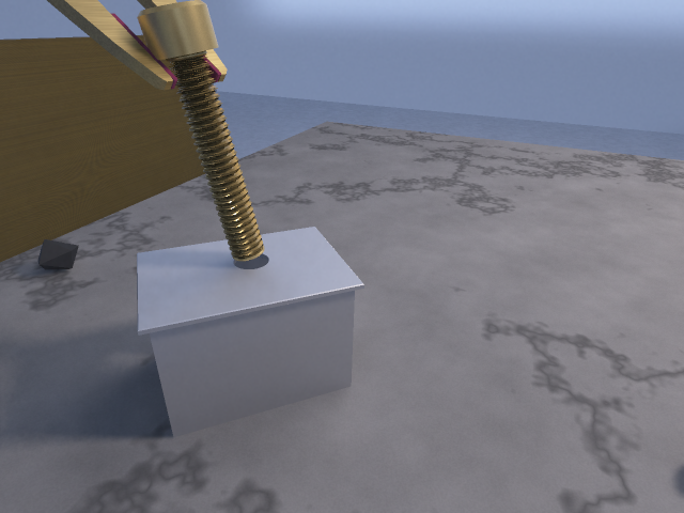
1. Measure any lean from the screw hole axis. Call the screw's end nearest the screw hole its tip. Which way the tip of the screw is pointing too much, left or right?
It points too much to the right.
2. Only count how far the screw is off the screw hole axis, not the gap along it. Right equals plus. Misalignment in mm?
-0.8 mm
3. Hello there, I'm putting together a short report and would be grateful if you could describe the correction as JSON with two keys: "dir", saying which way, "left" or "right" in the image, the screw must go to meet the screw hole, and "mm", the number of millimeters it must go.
{"dir": "right", "mm": 0.8}
